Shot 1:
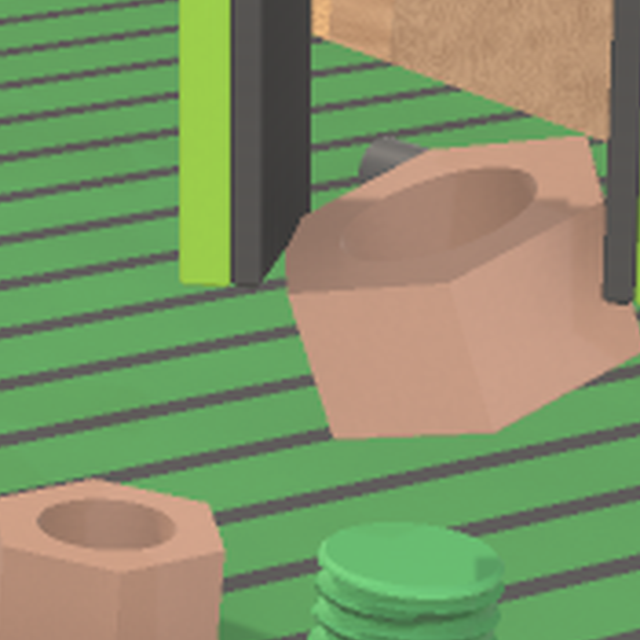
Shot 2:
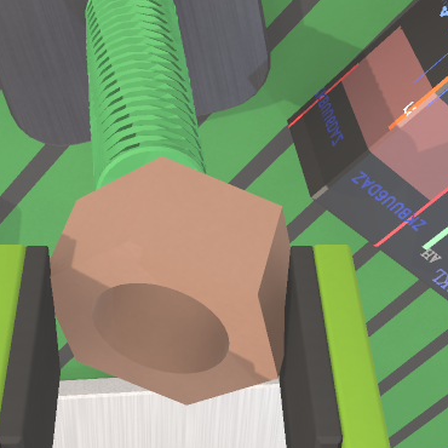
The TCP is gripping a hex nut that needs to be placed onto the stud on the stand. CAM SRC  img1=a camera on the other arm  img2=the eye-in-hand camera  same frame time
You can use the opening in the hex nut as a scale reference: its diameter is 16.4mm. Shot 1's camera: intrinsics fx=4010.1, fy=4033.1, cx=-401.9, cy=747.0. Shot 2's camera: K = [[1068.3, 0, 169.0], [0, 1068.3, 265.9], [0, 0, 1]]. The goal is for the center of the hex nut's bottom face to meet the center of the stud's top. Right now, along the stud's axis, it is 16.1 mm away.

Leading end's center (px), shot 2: x=189, y=244
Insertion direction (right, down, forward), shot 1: [-0.02, 0.91, 0.42]
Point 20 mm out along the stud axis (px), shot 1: x=437, y=326
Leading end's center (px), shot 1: x=482, y=361
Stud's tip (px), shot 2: x=152, y=194

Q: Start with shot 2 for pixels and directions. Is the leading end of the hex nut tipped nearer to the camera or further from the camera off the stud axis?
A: Nearer

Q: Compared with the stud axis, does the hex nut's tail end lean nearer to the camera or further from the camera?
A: Further
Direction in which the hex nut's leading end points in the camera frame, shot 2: [0.26, -0.74, 0.62]
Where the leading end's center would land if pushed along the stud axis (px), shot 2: x=177, y=168

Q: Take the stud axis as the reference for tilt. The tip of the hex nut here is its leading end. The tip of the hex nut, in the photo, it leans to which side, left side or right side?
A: right

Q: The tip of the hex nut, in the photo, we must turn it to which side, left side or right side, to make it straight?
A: left

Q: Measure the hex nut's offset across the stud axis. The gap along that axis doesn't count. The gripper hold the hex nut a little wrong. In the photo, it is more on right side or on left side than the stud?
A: Right side

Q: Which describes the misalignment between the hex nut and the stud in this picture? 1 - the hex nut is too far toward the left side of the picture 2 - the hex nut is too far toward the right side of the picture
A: 2

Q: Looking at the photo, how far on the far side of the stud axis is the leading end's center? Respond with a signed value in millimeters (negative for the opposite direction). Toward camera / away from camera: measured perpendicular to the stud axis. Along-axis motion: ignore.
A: -4

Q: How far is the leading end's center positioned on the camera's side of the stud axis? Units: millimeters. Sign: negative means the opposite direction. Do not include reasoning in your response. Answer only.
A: 4
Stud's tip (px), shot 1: x=412, y=554
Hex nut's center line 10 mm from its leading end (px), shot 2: x=168, y=306
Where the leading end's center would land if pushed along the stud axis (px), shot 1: x=461, y=542
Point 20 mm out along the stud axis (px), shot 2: x=164, y=293
